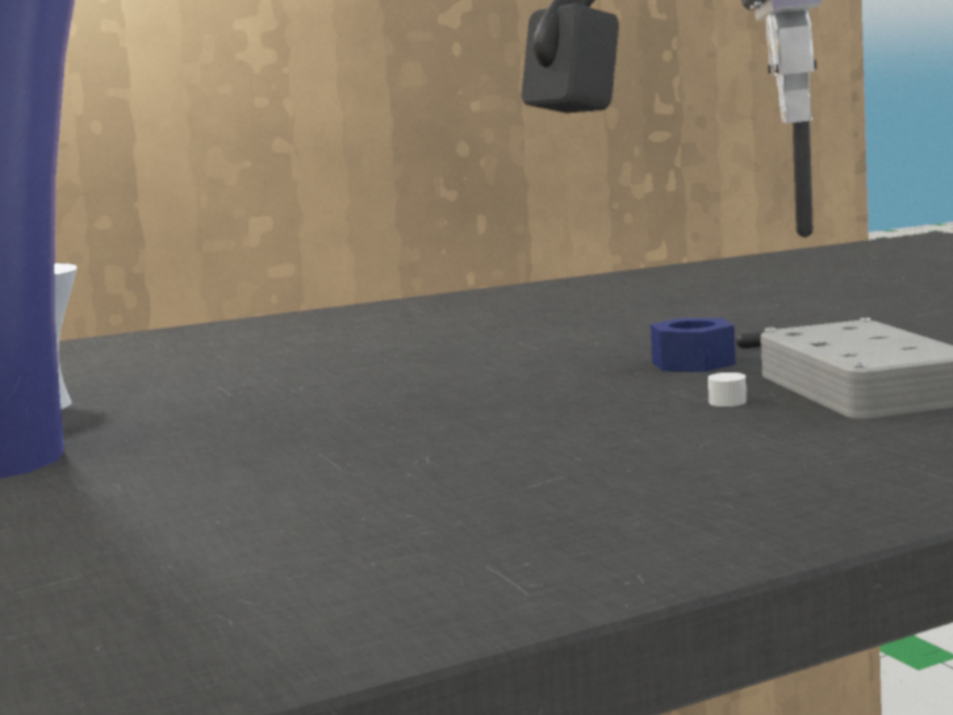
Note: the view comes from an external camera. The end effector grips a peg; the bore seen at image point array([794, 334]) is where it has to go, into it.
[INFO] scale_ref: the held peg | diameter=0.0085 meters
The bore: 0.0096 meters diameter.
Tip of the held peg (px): [804, 237]
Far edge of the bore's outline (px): [794, 332]
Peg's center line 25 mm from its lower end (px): [803, 185]
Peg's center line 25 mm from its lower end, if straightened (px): [803, 185]
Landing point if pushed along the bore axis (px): [807, 328]
